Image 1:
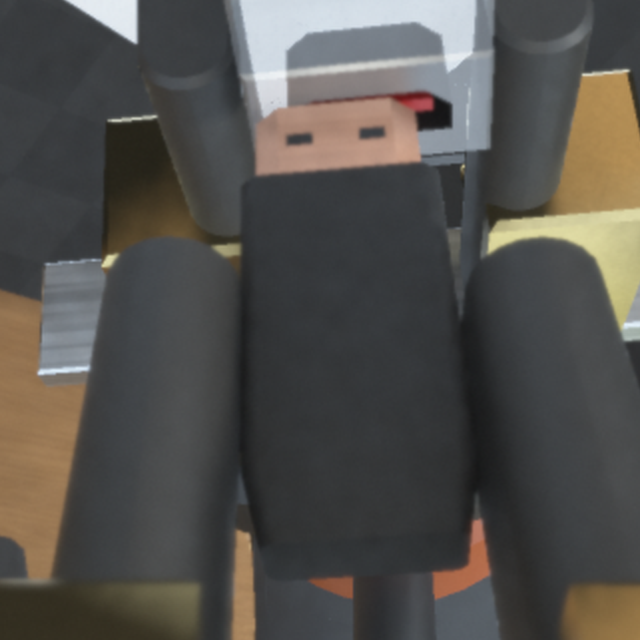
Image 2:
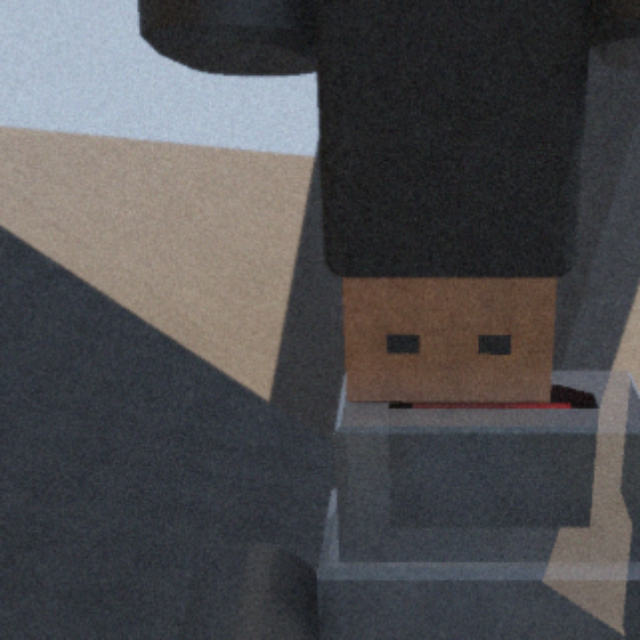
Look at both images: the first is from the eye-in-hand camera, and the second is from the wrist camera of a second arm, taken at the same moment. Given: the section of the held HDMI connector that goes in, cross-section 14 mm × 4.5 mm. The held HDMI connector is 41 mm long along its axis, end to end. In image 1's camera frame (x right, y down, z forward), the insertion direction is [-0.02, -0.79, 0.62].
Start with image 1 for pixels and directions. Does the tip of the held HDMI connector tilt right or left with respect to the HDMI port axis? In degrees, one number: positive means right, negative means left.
0

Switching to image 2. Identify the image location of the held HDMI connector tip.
(447, 393)

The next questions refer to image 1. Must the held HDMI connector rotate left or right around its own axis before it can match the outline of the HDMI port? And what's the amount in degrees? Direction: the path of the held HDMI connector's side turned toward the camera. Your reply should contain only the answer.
left, 1°

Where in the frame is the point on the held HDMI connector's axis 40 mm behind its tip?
(364, 539)

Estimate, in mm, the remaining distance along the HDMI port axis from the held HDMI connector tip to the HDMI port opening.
0.1 mm

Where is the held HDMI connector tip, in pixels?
(334, 119)

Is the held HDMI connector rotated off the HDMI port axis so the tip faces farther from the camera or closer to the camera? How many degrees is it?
0°

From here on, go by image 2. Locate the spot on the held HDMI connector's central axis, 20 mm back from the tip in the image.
(451, 87)

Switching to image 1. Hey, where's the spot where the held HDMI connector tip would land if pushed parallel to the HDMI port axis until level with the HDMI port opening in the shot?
(334, 118)

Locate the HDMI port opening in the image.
(370, 116)

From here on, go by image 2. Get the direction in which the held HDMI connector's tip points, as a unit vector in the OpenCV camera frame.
[0.00, 0.87, 0.49]

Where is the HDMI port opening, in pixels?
(492, 396)

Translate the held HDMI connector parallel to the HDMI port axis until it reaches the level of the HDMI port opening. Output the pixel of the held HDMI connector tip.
(447, 395)

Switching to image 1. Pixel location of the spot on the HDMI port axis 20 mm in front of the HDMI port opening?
(387, 297)

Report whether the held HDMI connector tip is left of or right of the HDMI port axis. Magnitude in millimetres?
left, 3.1 mm

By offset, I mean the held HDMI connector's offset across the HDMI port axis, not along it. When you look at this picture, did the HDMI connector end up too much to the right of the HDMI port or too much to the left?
left

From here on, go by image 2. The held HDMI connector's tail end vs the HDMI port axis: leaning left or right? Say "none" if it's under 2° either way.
none
